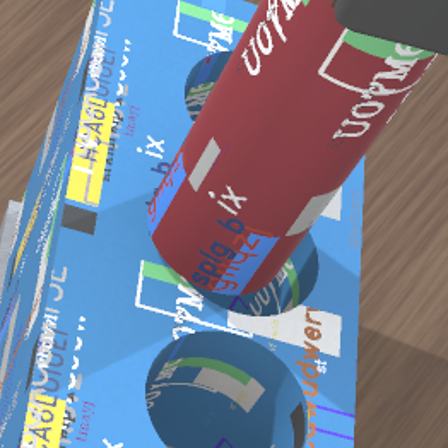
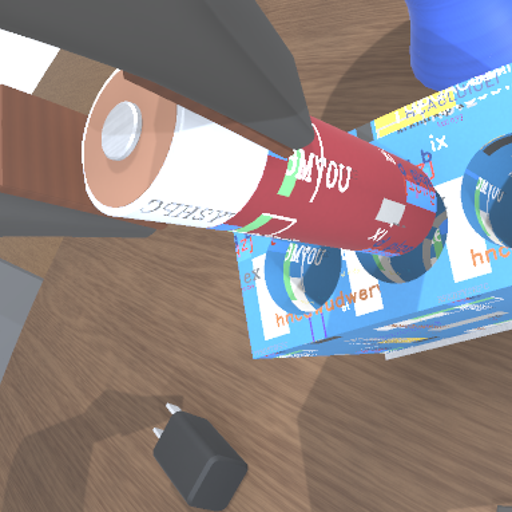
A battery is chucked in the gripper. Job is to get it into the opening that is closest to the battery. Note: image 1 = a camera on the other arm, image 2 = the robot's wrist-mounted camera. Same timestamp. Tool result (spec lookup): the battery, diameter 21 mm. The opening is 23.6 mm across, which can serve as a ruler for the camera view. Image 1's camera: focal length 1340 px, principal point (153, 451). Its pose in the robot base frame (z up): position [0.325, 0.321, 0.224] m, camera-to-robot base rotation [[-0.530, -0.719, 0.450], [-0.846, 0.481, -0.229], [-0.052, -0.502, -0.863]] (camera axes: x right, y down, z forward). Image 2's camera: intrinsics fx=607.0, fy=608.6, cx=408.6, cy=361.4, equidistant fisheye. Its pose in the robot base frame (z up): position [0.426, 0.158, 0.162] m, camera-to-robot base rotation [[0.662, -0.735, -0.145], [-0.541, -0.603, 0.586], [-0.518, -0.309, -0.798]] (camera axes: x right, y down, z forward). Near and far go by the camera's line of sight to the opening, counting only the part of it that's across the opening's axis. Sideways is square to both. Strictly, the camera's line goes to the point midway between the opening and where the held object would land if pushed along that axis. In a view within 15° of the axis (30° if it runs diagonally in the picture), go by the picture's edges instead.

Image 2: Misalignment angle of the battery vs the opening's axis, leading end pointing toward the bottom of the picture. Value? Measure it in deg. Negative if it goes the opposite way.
-1

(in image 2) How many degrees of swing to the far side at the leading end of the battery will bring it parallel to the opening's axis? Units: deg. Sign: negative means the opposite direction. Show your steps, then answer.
If it were straight, the battery would be seen about 32° from end-on
It's seen about 29° from end-on
Its tail end leans 32 - 29 = 3° to the near side, so its leading end points to the far side
Answer: -3
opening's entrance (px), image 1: (243, 247)
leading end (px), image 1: (215, 235)
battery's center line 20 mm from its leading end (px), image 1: (272, 145)
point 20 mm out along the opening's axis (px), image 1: (297, 160)
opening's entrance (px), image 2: (398, 228)
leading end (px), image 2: (392, 208)
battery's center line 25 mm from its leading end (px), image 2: (327, 187)
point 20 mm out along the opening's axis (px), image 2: (344, 212)
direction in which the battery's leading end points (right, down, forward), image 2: [0.44, -0.07, 0.89]
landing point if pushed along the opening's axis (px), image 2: (394, 208)
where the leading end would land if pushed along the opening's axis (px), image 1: (213, 238)
